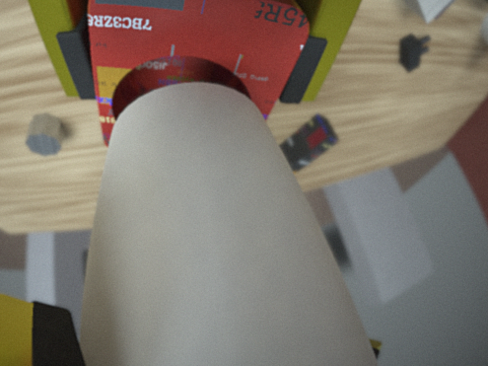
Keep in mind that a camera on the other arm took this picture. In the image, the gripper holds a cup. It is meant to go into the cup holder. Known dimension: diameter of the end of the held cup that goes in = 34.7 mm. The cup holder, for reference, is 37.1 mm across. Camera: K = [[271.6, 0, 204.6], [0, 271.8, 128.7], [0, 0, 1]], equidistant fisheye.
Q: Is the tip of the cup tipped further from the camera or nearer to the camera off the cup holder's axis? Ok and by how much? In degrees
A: further, 4°
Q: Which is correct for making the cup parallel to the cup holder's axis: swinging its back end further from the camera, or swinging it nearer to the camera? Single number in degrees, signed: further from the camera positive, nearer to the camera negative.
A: 4
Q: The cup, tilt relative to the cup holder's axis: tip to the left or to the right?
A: left
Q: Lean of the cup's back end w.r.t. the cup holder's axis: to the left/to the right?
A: right
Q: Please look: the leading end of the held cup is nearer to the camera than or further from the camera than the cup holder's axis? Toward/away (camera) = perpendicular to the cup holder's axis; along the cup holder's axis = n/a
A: nearer
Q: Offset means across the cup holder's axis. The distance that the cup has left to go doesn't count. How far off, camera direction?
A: 3 mm too close to the camera.
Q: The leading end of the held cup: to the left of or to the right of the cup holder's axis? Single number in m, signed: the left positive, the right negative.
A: -0.002
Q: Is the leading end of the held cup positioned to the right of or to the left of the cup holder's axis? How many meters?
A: right, 0.002 m
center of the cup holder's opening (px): [181, 114]
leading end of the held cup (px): [189, 146]
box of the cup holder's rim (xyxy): [111, 55, 251, 154]
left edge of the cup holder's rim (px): [112, 113]
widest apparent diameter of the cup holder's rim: 140 px
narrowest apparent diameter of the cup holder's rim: 99 px
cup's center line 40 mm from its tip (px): [219, 340]
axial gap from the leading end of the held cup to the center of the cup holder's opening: 0.013 m
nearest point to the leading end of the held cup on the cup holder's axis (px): [180, 154]
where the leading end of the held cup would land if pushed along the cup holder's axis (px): [189, 105]
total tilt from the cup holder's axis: 7°
